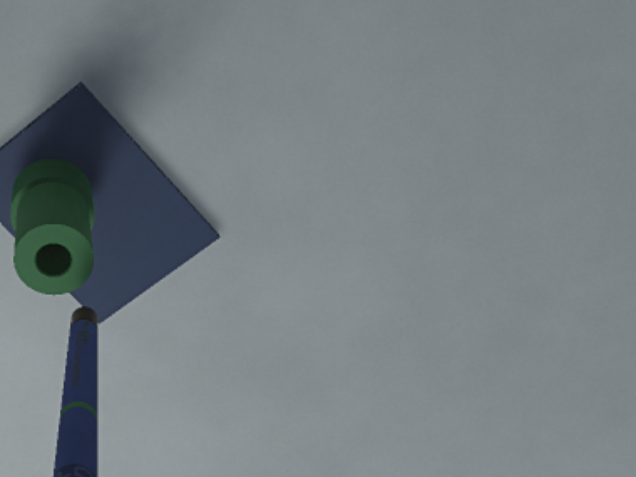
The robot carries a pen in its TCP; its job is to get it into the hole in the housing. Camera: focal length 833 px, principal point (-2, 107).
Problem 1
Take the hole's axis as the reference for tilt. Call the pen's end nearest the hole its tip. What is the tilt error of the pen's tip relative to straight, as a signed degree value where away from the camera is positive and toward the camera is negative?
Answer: +17°

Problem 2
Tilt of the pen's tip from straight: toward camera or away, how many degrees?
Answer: Away, 17°

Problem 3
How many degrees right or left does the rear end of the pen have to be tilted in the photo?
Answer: 3° right.

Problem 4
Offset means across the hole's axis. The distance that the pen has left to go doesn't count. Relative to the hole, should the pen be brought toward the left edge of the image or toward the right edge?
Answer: It should be brought toward the left edge.

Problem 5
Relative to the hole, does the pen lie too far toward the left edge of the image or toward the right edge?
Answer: It lies too far toward the right edge.

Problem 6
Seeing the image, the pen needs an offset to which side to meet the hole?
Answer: The left

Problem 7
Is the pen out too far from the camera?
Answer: Yes
